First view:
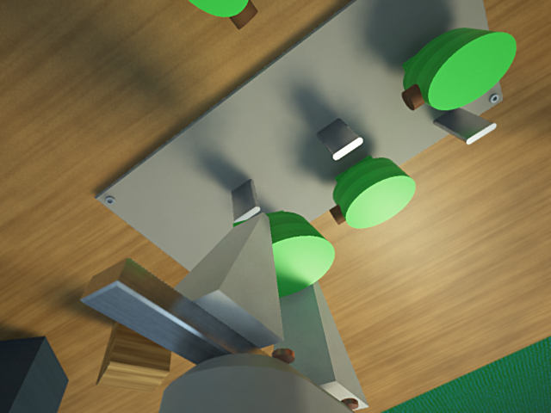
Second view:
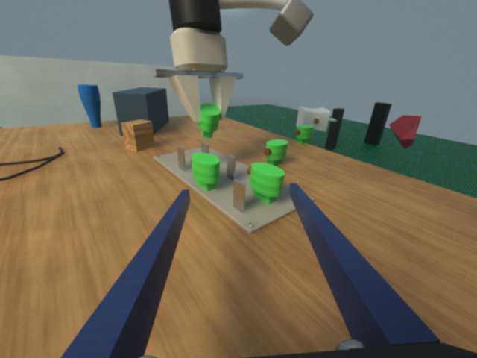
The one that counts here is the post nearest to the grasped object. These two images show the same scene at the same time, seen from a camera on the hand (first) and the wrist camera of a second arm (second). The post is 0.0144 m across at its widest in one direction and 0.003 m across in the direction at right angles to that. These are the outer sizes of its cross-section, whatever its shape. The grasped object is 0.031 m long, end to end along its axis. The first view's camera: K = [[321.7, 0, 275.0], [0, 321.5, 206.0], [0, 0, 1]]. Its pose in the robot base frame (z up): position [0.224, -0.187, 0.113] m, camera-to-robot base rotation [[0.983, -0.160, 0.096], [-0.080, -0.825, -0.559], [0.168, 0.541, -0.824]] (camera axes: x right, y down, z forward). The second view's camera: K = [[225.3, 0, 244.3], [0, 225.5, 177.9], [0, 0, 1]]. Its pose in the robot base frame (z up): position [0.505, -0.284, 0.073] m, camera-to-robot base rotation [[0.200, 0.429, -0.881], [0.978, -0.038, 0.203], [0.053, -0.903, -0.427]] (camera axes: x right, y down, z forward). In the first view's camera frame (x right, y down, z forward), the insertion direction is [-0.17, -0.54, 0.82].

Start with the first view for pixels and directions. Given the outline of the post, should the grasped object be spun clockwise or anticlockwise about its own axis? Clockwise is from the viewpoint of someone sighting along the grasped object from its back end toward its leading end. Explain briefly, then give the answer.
Across its leading end, its midline runs from (234, 234) to (284, 221)
Matched to the post, that would run from (239, 245) to (280, 210)
So it's rolled about 30° clockwise
So: anticlockwise
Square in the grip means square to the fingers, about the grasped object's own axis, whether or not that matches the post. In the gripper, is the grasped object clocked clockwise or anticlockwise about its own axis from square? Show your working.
Across its leading end, its midline runs from (234, 234) to (284, 221)
Square in the fingers, that would run from (239, 245) to (280, 210)
So it's rolled about 30° clockwise
So: clockwise
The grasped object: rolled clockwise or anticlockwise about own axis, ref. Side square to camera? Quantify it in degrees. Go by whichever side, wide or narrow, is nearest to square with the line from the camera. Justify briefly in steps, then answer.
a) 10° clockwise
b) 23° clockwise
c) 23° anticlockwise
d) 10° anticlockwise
Across its leading end, its midline runs from (234, 234) to (284, 221)
Square to the camera, that would run from (238, 243) to (281, 212)
So it's rolled about 23° clockwise
So: b
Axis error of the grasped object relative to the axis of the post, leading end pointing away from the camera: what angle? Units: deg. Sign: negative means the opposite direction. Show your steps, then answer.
Leading end at (260, 227)
30 mm back along its center line: (286, 266)
If it were straight, that would be at (271, 278)
The difference has a component of 7.1 px nearer to the camera
At about 2.03 px/mm, that's 7.1 / 2.03 = 3.5 mm
Its back end leans asin(3.5 / 30) = 7° that way, so its leading end points further from the camera
So: 7
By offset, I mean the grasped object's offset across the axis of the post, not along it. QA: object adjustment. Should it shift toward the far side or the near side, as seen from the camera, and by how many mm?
Far side, 2.2 mm
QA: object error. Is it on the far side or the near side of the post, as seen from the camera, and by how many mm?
Near side, 2.2 mm
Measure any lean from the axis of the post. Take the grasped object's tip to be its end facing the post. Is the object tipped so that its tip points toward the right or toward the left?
Its tip points toward the left.
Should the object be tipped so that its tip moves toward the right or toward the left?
Its tip should move toward the right.
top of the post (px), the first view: (247, 215)
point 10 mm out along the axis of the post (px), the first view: (249, 228)
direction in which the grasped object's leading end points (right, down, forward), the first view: [-0.35, -0.39, 0.85]
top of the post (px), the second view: (205, 143)
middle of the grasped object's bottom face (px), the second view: (207, 133)
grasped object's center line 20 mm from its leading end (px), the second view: (209, 118)
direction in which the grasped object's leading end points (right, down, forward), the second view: [-0.21, 0.79, 0.57]
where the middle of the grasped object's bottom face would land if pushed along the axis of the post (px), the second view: (207, 144)
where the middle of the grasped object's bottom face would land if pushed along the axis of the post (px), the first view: (256, 210)
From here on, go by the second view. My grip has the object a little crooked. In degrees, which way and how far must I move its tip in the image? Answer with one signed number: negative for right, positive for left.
-8°
